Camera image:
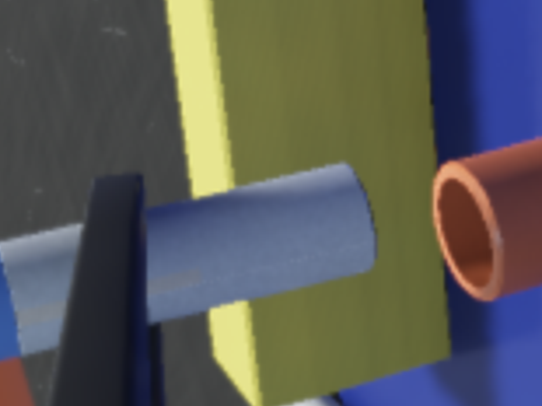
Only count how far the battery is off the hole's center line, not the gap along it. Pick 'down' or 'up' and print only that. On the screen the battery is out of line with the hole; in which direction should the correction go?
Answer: down
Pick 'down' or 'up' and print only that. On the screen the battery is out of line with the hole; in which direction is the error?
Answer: up
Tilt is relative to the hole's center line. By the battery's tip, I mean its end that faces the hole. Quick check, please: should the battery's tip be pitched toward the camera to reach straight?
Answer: No
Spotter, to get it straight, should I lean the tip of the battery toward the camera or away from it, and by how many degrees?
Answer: Away from the camera, 3°
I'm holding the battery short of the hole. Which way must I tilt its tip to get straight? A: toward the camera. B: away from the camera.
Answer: B
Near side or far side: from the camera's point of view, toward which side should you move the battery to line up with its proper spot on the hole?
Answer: Near side
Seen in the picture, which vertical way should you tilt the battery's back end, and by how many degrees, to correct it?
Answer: Down, 2°
